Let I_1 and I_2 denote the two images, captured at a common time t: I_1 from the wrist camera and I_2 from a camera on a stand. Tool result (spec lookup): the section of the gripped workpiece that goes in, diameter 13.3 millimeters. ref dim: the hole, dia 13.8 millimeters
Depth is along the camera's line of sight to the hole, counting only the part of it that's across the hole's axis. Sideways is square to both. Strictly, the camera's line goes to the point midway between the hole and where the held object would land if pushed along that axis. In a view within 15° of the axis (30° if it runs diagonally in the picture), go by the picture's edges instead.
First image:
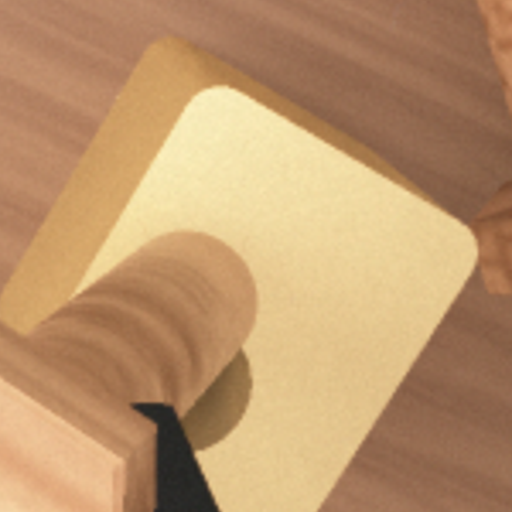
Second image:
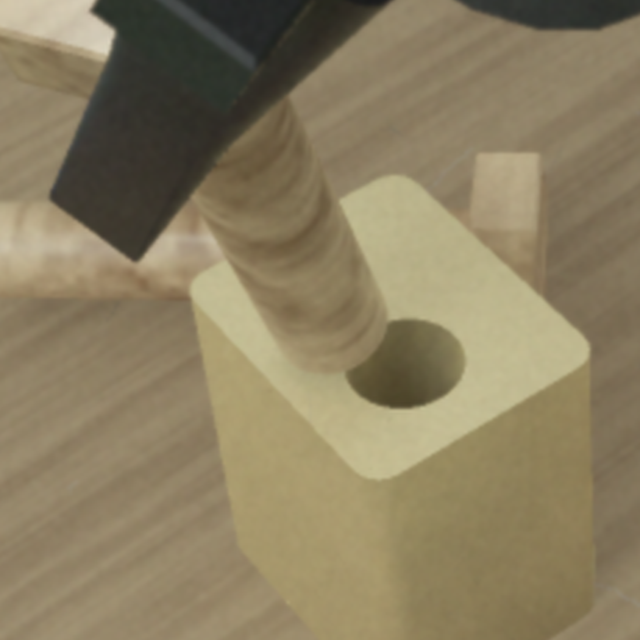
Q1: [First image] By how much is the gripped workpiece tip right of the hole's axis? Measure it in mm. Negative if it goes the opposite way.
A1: +3.6

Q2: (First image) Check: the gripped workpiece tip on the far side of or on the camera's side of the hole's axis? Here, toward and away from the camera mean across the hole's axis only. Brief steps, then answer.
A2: The first image: tip at x=187, y=300, hole at x=180, y=385
The second image: tip at x=330, y=321, hole at x=405, y=363
Let g be the gap along the axis, d the offset away from the first image's camera, and s the offset to the right in the first image
s ≈ 3.6 mm
In the first image it looks -7.1 mm out along the axis: 0.28 g + 0.96 d - 0.03 s = -7.1
In the second image it looks 5.5 mm out along the axis: 0.68 g - 0.08 d + 0.73 s = 5.5
Solving: g = 3.3 mm, d = -8.2 mm
Answer: camera's side

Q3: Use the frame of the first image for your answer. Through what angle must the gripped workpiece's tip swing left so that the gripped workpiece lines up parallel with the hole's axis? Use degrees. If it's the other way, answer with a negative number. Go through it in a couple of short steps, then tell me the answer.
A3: Tip at x=187, y=300
50 mm back along its center line: x=35, y=444
If it were straight, that would be at x=260, y=461
The difference has a component of 201.7 px left
At about 14.26 px/mm, that's 201.7 / 14.26 = 14.1 mm
Its tail end leans asin(14.1 / 50) = 16° that way, so its tip points right
Answer: +16

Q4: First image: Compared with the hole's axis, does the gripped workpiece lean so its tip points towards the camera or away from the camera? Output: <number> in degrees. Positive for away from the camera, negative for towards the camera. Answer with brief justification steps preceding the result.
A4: Tip at x=187, y=300
50 mm back along its center line: x=35, y=444
If it were straight, that would be at x=260, y=461
The difference has a component of 89.8 px towards the camera
At about 13.63 px/mm, that's 89.8 / 13.63 = 6.6 mm
Its tail end leans asin(6.6 / 50) = 8° that way, so its tip points away from the camera
Answer: +8
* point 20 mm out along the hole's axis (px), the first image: x=203, y=446
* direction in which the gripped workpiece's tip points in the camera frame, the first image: [0.30, -0.21, 0.93]
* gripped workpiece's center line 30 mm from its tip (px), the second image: x=262, y=191
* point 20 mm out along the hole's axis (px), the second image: x=392, y=236
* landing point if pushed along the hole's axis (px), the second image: x=333, y=341
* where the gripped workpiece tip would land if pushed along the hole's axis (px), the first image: x=183, y=292

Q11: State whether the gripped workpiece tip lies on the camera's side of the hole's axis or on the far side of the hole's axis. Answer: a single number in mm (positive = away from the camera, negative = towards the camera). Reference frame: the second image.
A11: +4.6

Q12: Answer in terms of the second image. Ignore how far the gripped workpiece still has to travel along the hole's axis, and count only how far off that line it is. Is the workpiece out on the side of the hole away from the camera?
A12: Yes
